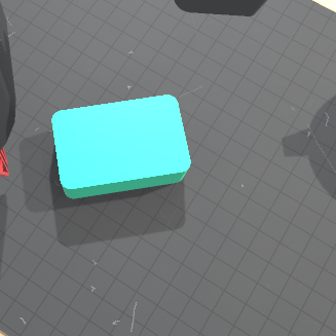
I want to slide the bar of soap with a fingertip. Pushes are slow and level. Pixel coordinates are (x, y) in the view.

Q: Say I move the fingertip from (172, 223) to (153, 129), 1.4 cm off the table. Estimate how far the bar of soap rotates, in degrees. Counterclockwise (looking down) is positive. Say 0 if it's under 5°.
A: 38
